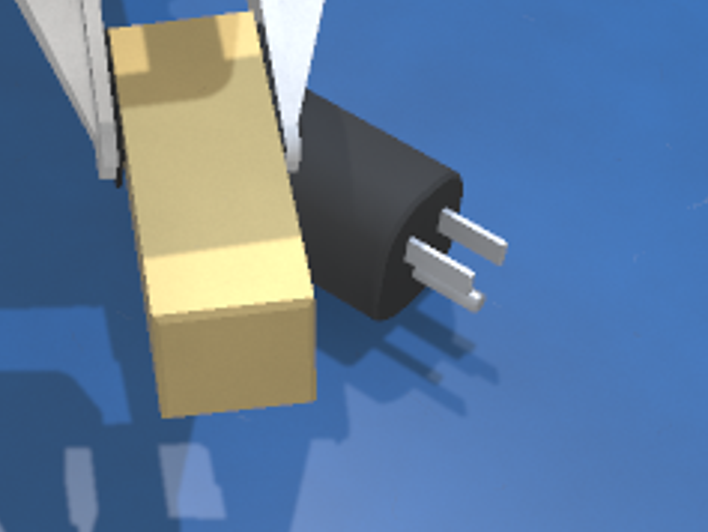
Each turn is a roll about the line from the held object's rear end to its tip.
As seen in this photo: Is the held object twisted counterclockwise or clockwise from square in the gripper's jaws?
Counterclockwise
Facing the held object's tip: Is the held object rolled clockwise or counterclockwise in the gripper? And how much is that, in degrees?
7° counterclockwise
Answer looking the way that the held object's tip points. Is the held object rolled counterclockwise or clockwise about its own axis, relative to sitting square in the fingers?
Clockwise
